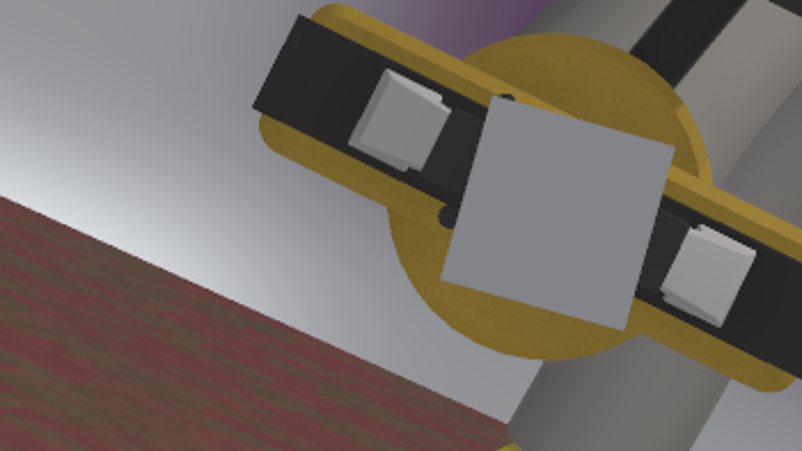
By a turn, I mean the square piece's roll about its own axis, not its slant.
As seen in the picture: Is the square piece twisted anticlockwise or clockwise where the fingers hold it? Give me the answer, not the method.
Anticlockwise
